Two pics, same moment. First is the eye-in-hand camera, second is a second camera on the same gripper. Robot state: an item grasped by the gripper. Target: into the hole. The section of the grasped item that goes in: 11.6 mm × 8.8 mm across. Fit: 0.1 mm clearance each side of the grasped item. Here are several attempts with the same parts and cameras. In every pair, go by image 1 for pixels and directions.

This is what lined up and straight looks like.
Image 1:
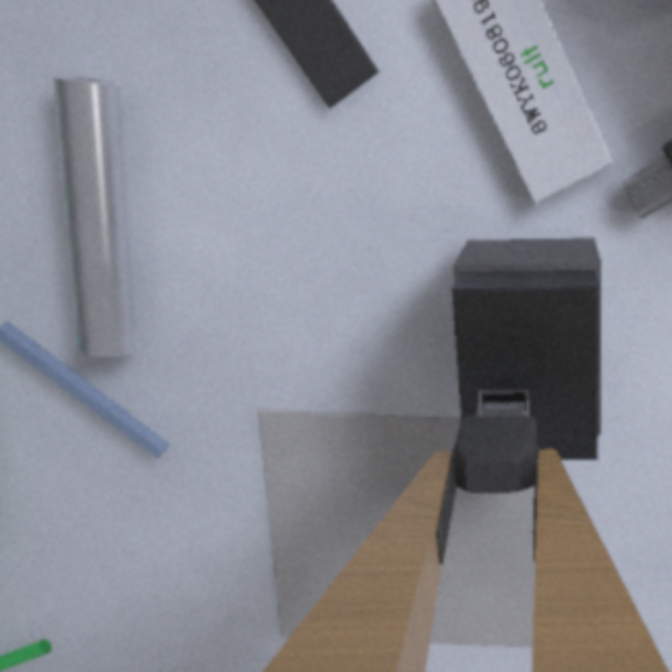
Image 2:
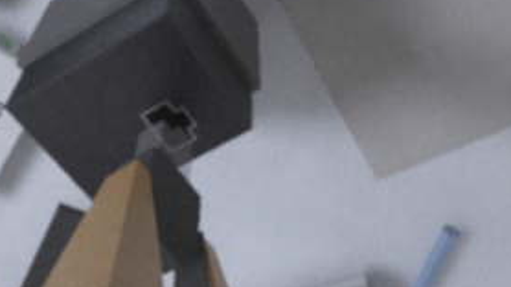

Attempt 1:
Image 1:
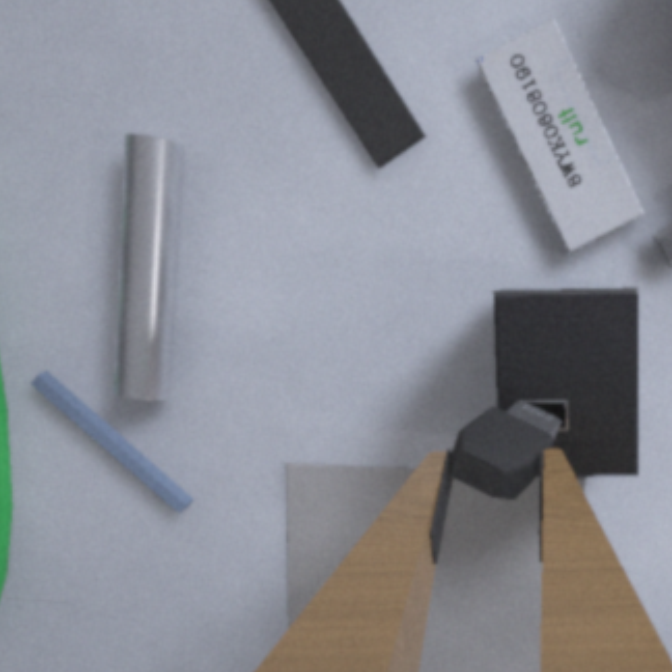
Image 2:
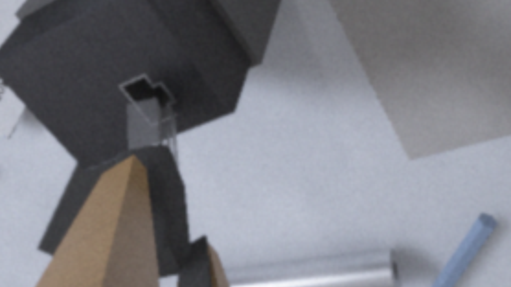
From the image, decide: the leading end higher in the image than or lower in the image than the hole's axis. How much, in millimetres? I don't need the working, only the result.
0.8 mm lower

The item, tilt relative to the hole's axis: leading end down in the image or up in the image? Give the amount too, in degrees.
10° up
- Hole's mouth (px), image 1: (542, 415)
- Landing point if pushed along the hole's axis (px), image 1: (537, 418)

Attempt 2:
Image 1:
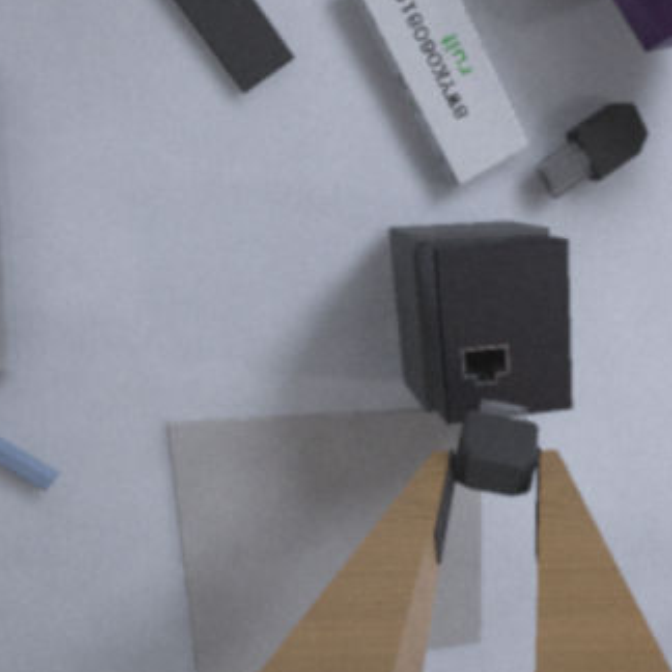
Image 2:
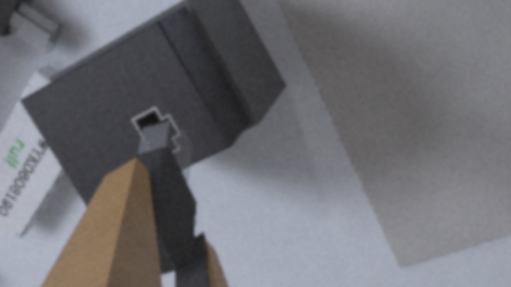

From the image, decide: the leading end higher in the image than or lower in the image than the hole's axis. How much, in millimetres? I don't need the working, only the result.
10.2 mm lower

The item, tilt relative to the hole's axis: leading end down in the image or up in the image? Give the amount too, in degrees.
5° up
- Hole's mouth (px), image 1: (485, 361)
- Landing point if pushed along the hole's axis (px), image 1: (485, 398)

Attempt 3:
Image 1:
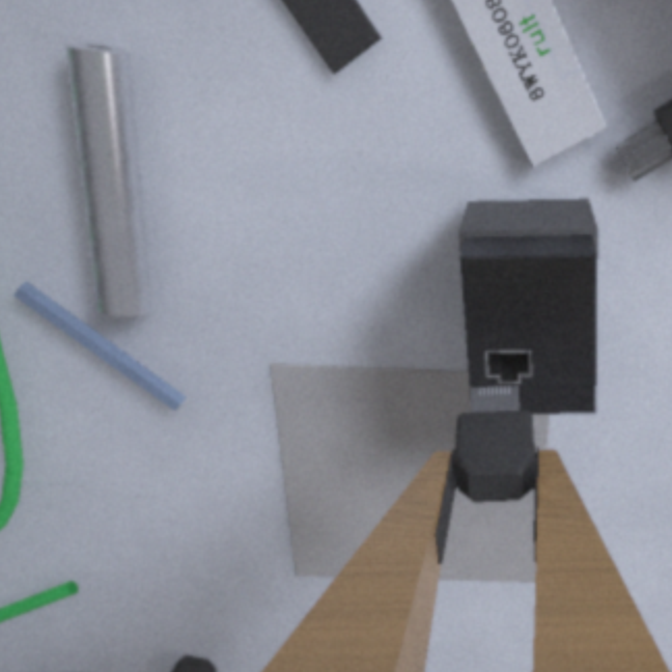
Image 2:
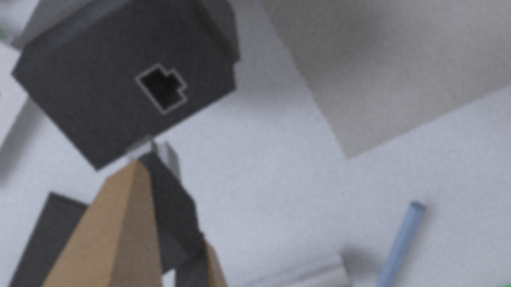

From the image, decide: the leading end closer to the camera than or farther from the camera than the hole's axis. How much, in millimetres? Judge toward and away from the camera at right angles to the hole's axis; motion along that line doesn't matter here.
2.6 mm closer

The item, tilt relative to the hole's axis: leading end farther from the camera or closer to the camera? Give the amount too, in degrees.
6° closer
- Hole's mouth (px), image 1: (508, 363)
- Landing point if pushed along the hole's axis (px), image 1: (499, 354)
